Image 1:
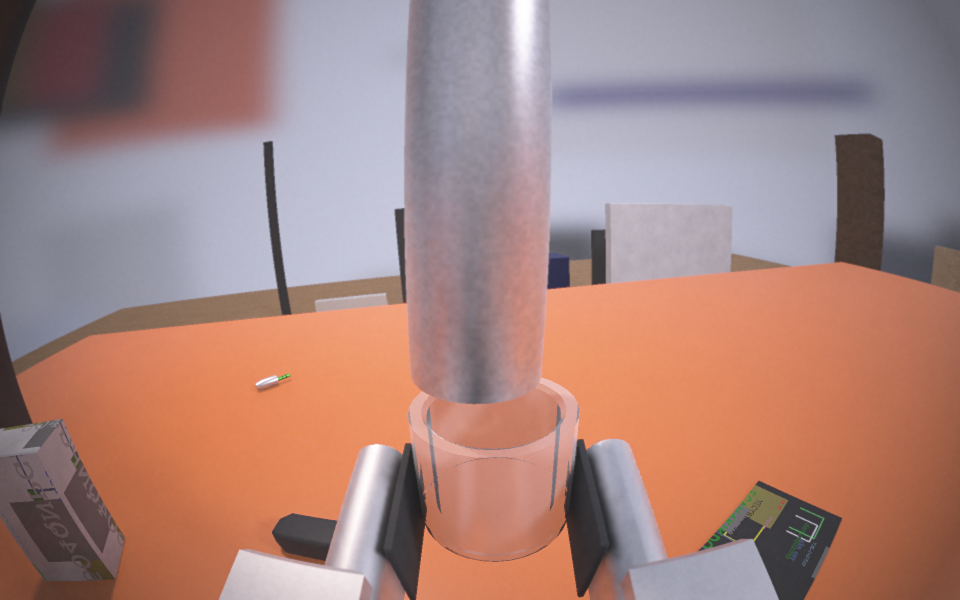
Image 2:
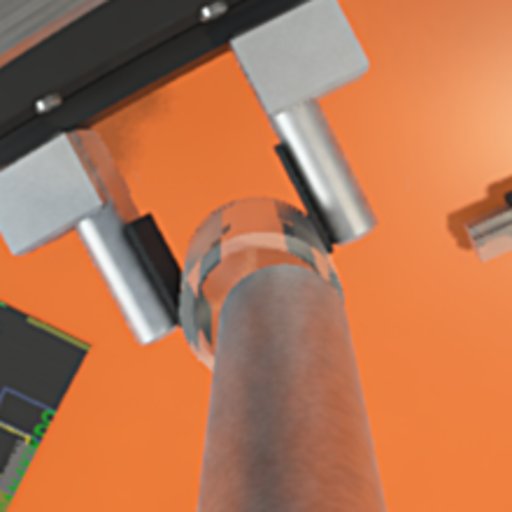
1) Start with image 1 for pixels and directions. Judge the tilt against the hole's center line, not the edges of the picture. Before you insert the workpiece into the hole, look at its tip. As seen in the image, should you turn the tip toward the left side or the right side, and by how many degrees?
The right side, 2.5 degrees

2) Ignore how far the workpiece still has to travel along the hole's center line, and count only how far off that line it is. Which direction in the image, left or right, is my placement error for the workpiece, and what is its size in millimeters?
Left, 2.9 mm

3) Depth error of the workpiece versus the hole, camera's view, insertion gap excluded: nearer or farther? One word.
farther

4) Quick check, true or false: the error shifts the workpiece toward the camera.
False

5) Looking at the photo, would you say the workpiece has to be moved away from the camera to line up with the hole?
No
